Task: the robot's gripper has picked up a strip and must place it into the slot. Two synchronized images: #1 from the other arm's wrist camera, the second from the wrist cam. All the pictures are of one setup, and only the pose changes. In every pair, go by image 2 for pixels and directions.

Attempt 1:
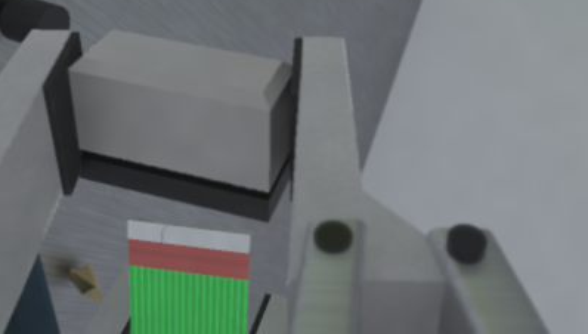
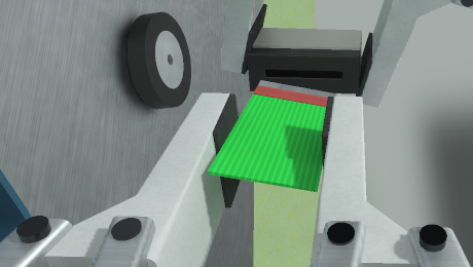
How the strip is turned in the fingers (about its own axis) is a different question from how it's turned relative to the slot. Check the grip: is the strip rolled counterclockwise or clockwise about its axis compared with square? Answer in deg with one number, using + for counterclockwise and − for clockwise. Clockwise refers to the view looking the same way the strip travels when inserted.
-9.6
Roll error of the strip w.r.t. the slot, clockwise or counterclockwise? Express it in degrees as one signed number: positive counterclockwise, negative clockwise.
-9.6
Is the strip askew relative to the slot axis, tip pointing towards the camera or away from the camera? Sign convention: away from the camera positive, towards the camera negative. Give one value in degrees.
5.5
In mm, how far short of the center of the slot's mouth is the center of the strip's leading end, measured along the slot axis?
10 mm

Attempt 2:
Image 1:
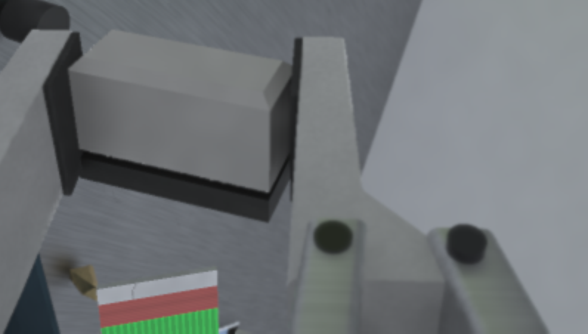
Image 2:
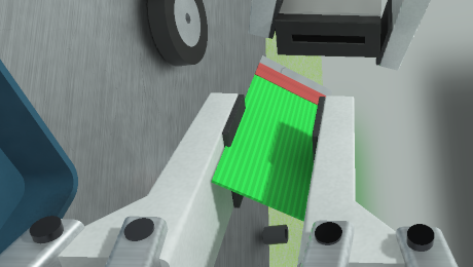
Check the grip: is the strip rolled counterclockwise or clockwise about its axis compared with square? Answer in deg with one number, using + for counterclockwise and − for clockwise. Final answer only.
-30.2
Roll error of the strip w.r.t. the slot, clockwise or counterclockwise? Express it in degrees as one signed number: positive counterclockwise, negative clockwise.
-30.2
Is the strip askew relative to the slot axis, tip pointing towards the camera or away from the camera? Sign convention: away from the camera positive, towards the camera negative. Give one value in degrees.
0.0
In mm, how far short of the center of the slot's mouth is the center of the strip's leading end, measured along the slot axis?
25 mm

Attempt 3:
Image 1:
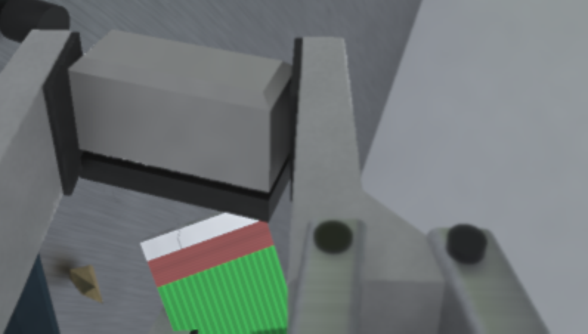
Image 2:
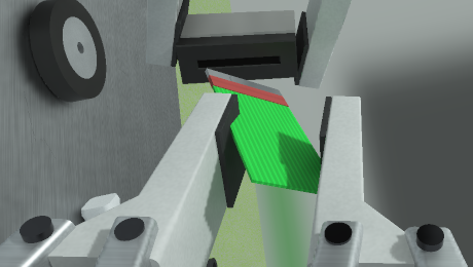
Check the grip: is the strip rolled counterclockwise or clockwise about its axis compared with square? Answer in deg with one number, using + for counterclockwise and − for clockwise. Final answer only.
-30.2
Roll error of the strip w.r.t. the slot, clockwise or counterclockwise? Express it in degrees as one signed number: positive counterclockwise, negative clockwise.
-30.9
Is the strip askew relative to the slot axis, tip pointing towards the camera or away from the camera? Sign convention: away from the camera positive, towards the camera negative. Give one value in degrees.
5.1
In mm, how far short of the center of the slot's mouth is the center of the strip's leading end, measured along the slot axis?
10 mm

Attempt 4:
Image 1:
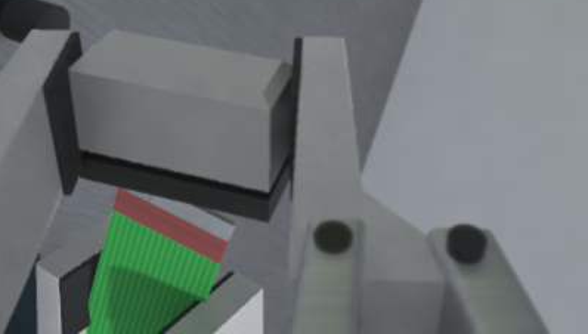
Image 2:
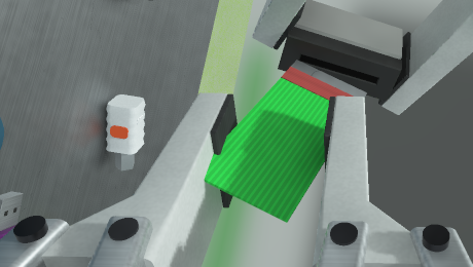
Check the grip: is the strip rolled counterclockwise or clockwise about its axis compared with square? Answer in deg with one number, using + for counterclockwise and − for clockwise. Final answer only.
-17.5
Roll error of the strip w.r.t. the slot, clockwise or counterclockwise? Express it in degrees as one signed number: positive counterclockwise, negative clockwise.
1.3
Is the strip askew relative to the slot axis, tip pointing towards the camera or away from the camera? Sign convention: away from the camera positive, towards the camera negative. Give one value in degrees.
3.2
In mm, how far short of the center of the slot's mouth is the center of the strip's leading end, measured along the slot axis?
5 mm
